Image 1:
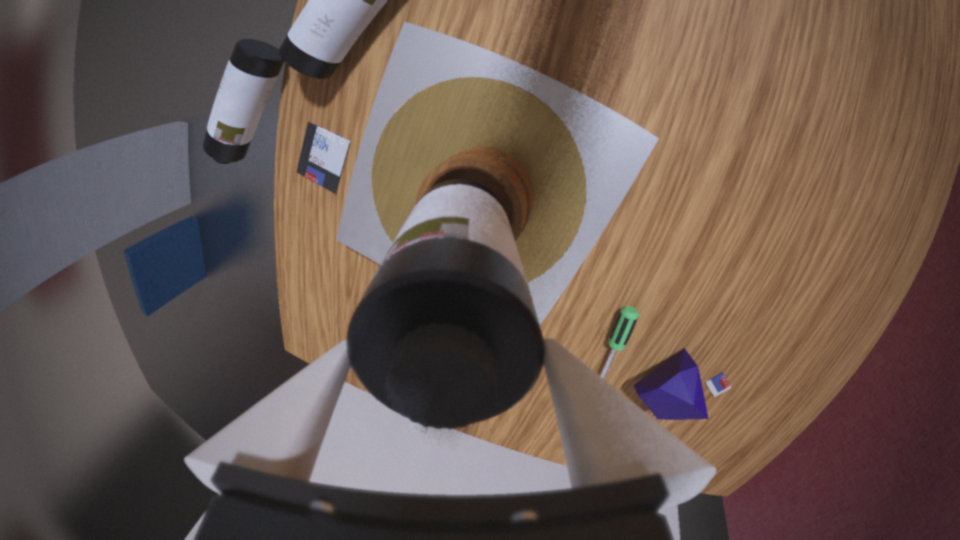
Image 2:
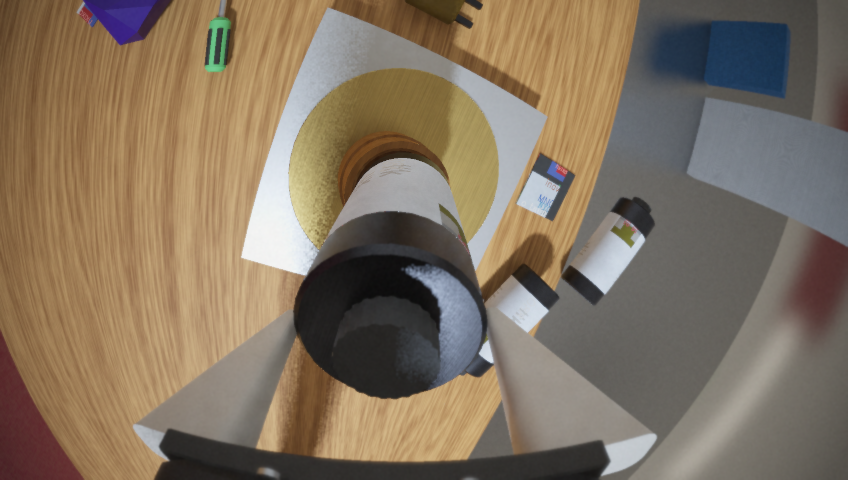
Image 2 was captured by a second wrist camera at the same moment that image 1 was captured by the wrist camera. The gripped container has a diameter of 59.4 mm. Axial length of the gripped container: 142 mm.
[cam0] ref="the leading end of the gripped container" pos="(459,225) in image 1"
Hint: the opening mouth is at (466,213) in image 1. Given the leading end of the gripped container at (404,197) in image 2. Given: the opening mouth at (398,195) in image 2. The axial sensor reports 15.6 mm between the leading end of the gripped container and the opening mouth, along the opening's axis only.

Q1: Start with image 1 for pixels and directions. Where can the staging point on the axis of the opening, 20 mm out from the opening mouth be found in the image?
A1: (457,223)

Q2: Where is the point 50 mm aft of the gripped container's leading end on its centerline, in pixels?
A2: (455,256)

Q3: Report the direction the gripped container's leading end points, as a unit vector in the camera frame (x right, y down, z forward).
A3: [-0.02, -0.42, 0.91]

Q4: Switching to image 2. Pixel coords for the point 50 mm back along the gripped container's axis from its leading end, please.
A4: (400,229)

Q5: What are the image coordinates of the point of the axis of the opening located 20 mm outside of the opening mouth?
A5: (405,203)

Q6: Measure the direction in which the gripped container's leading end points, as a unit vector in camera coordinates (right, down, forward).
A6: [-0.02, -0.42, 0.91]

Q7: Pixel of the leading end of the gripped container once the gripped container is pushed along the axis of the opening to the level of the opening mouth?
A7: (398,191)

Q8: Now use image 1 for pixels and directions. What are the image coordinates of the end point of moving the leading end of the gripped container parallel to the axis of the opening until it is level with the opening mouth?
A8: (466,217)

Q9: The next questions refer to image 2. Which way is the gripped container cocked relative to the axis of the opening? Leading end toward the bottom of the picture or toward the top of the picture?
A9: up

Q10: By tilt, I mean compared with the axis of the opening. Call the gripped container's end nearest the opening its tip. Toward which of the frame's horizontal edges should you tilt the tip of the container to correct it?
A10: Toward the bottom edge

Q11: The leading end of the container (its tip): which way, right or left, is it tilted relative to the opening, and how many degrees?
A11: Right, 15°

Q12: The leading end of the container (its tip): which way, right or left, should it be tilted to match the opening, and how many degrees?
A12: Left, 15°

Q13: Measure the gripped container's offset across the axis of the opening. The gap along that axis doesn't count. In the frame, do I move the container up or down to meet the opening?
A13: down
